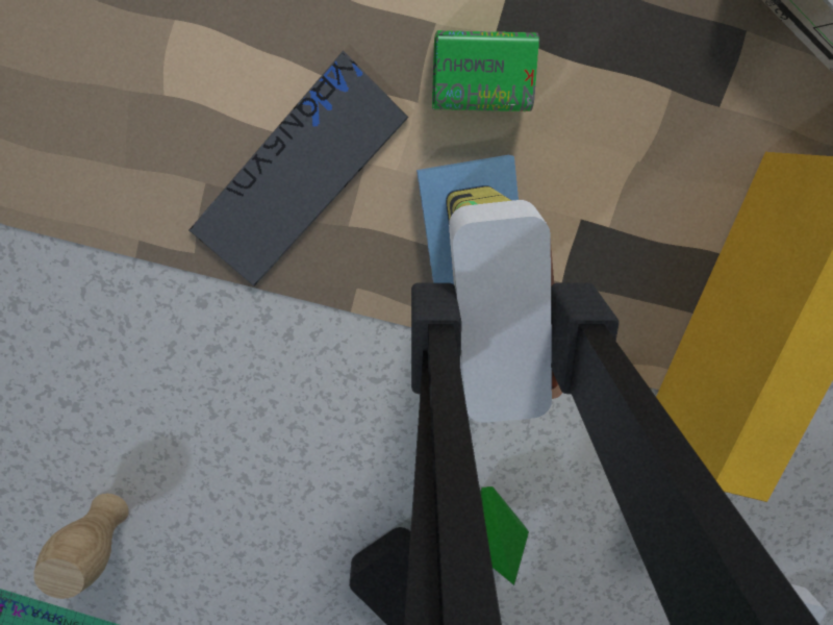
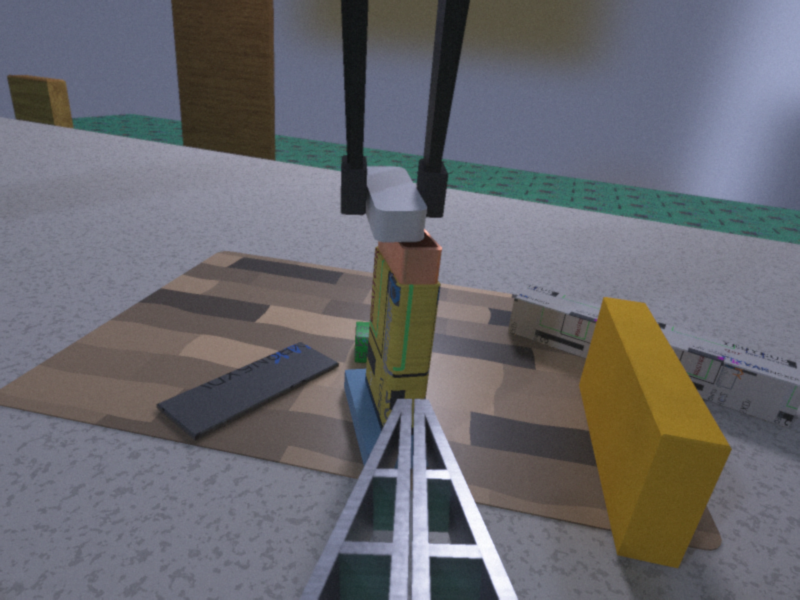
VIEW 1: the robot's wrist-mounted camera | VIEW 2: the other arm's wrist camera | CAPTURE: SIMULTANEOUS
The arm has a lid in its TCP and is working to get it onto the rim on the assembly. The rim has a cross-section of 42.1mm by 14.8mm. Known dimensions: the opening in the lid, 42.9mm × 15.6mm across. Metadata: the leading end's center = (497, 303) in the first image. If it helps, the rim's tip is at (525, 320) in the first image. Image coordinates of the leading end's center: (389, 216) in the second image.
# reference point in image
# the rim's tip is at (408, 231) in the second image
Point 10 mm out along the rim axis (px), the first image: (535, 334)
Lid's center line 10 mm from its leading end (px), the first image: (503, 323)
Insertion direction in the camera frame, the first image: [-0.03, -0.31, 0.95]
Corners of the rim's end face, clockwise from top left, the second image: (379, 215), (413, 216), (443, 250), (403, 249)
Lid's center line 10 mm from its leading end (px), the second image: (391, 191)
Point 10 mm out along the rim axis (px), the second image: (411, 206)
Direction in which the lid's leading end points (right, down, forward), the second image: [-0.07, 0.84, 0.54]
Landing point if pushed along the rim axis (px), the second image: (388, 226)
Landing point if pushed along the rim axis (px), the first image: (494, 298)
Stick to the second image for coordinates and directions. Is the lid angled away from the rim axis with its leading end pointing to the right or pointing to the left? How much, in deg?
Right, 1°
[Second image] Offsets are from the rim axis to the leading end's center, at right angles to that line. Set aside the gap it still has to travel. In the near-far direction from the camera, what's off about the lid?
It's too far from the camera.
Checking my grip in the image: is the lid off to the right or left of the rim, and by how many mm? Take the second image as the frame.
Left, 7.9 mm
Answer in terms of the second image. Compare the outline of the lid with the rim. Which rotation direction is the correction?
Counterclockwise
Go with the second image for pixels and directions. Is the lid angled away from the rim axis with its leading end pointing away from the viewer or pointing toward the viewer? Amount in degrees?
Away, 8°
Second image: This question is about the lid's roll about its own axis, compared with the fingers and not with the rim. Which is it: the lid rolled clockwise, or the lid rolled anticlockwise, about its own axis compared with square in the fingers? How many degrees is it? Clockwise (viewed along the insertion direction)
Anticlockwise, 6°
